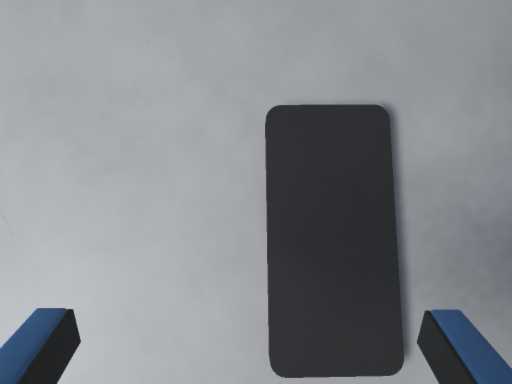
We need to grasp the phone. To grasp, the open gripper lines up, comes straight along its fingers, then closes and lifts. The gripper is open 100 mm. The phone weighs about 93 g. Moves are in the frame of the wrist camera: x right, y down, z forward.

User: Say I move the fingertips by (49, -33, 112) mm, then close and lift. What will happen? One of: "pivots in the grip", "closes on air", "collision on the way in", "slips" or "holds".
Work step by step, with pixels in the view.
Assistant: Open fingertips: (252, 201) and (415, 203)
Their height above the table: 5 mm
Way in: clear.
The fingers overlap it by 8 mm from their tips.
Width at the pads: 76 mm
Once gripped, the pads press on it head-on.
Weight: about 93 g
Center of mass: (330, 234)
The pads can hold that.
Answer: holds
